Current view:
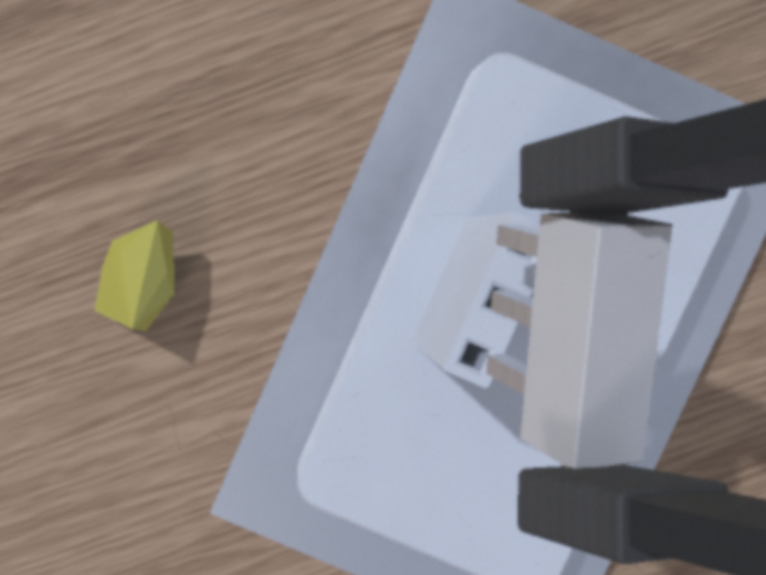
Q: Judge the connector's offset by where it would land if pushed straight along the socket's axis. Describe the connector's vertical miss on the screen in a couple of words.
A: Too far up
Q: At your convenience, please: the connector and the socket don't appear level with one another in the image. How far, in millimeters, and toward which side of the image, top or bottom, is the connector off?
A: Toward the top, 0.9 mm
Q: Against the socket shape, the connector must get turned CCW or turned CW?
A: CW
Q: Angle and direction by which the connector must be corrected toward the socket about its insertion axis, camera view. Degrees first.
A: 24° clockwise
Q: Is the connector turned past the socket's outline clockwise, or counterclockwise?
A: counterclockwise
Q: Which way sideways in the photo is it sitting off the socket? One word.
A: left
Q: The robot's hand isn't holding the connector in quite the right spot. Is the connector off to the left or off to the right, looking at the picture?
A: It's off to the left.
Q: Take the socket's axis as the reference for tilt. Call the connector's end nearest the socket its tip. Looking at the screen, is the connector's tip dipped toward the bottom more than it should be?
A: No
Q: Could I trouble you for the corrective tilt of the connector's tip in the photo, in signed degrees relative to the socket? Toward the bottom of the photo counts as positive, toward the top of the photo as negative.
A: +9°
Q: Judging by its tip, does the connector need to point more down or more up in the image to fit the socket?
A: down
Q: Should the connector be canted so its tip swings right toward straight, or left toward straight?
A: Right
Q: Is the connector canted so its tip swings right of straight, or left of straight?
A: Left
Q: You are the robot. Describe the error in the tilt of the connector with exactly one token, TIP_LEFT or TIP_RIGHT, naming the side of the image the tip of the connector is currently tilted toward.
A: TIP_LEFT
